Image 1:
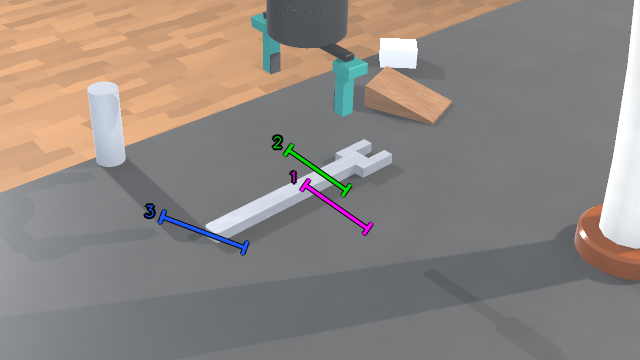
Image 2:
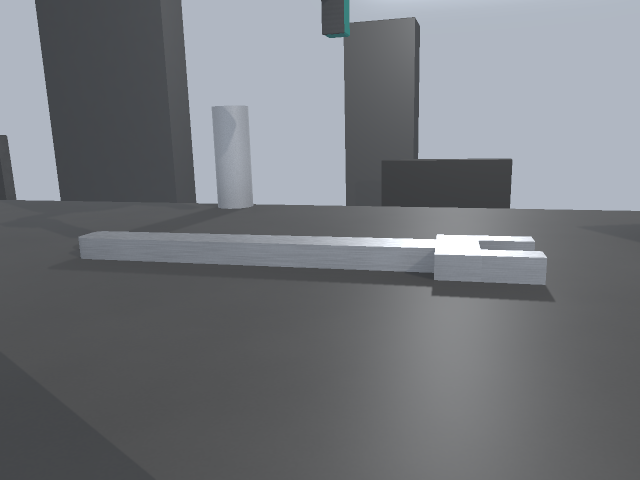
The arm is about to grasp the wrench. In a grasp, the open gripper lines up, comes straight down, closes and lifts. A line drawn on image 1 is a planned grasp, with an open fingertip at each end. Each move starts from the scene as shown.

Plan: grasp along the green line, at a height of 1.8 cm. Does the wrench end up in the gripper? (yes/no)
no

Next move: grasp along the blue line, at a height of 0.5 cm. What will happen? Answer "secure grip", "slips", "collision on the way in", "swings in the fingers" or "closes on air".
slips
